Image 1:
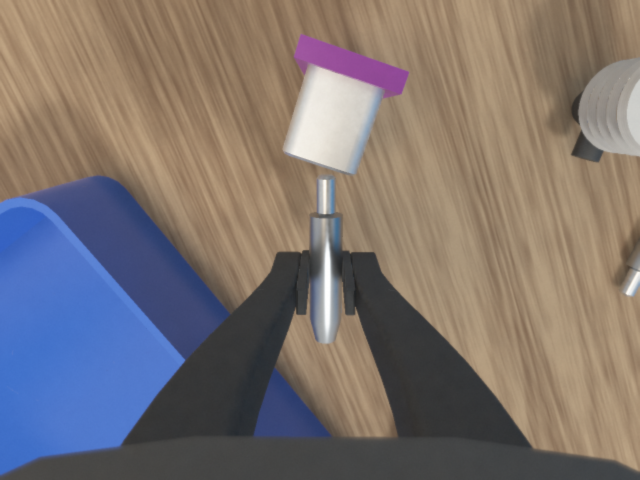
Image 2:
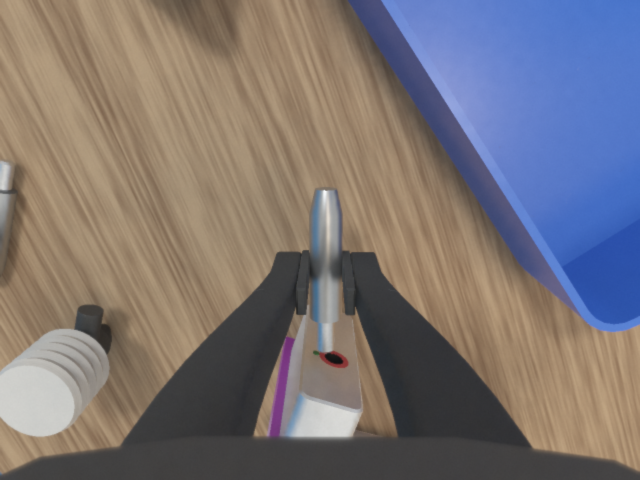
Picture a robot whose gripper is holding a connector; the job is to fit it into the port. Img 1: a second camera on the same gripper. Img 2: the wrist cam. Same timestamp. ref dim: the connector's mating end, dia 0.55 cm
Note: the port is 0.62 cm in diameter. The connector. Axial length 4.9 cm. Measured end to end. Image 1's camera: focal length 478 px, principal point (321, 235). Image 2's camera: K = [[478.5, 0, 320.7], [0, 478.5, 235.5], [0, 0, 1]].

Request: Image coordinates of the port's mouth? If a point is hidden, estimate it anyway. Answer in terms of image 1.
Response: (316, 155)
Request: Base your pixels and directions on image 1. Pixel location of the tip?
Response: (326, 175)
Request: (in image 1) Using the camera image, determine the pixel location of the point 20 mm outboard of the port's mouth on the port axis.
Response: (295, 222)
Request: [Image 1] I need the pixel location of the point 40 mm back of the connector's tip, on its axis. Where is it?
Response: (325, 310)
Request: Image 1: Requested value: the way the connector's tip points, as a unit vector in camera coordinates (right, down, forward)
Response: [0.00, -0.96, -0.26]
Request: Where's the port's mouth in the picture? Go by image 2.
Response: (333, 358)
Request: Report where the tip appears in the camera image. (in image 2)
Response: (325, 350)
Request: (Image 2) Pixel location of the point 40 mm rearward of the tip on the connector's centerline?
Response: (326, 220)
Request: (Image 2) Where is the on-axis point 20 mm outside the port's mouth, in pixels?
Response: (355, 302)
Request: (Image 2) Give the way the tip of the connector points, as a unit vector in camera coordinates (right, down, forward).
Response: [0.00, 0.97, 0.26]
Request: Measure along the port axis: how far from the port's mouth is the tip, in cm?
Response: 0.4 cm
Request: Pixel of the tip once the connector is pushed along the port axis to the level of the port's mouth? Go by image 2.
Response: (321, 361)
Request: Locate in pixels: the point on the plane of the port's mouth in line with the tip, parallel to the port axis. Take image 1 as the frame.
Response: (330, 161)
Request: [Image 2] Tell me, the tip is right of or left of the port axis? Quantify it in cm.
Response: Left, 0.3 cm
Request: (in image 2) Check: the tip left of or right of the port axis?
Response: Left
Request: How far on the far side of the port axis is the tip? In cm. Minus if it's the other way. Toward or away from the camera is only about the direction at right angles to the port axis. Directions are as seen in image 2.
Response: -0.4
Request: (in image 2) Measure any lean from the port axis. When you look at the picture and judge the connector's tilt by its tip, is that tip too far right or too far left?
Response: The tip is too far right.
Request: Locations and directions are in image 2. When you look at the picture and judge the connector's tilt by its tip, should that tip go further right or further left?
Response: The tip should go further left.
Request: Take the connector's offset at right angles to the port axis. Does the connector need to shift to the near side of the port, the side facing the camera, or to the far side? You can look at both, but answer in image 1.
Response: far
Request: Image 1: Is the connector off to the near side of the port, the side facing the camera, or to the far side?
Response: near
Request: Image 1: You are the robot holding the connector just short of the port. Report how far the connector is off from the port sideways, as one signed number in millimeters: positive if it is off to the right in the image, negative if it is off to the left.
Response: +4 mm
